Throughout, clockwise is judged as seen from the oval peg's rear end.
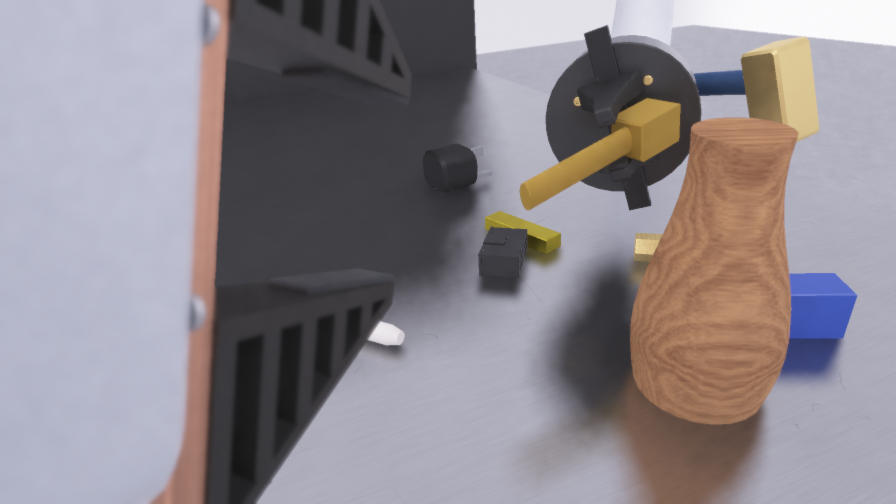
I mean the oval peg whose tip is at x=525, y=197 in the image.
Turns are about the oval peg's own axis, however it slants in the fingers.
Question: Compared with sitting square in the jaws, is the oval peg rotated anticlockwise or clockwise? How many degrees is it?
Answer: 16° anticlockwise
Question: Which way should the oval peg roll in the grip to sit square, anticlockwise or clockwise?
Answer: clockwise
